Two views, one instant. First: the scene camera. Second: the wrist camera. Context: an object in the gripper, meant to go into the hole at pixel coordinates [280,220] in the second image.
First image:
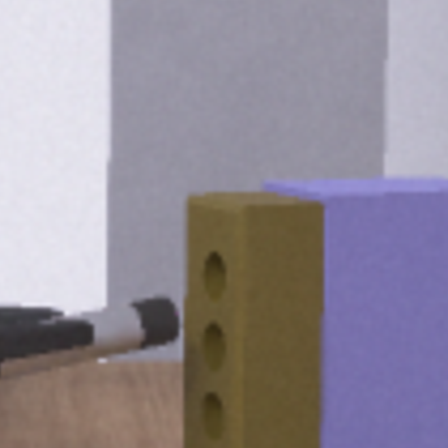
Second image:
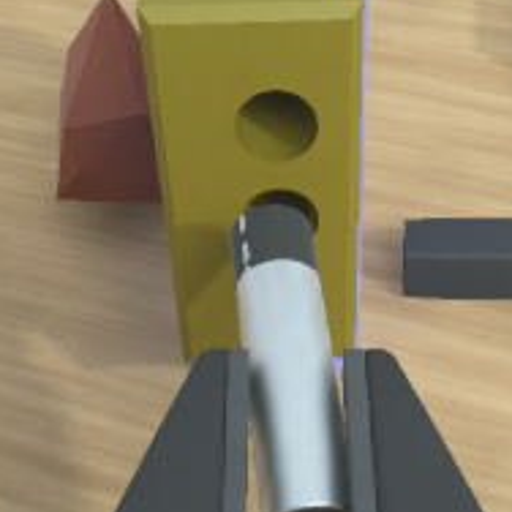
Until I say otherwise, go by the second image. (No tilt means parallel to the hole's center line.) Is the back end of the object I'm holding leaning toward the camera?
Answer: No.

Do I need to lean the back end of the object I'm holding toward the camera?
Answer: Yes.

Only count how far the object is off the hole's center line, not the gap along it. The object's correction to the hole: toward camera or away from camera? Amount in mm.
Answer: Away from camera, 6 mm.

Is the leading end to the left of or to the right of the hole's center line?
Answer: Left
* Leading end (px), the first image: [168, 319]
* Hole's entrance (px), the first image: [213, 346]
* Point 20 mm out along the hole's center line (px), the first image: [130, 352]
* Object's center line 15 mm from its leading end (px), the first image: [108, 332]
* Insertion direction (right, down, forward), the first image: [0.90, -0.06, 0.43]
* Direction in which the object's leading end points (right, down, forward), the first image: [0.85, -0.19, 0.49]
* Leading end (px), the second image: [270, 232]
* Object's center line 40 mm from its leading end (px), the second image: [307, 499]
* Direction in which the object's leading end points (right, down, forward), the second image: [-0.10, -0.80, 0.59]
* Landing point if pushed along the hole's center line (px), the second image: [270, 183]
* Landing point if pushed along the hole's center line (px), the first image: [212, 316]

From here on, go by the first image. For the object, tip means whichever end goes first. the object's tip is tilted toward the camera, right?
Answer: no

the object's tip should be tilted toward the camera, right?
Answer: yes
